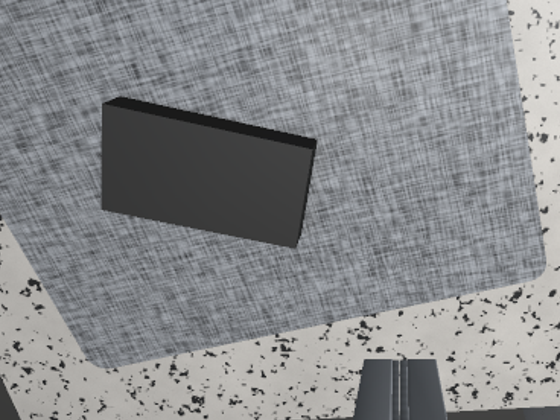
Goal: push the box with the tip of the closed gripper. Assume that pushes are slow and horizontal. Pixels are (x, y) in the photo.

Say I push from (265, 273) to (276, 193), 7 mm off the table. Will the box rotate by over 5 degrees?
Yes.
